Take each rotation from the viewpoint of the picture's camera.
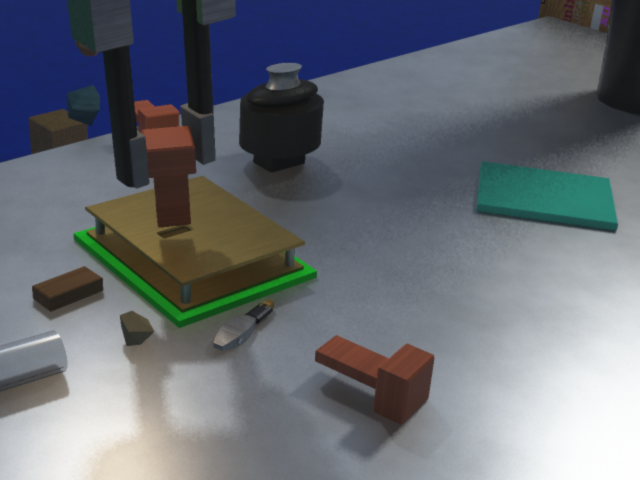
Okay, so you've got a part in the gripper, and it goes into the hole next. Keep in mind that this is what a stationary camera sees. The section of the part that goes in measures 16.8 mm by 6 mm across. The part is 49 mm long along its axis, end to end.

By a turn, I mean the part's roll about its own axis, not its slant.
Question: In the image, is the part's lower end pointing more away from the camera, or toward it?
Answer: Away

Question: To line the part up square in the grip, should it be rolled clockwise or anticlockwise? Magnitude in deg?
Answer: 27° anticlockwise
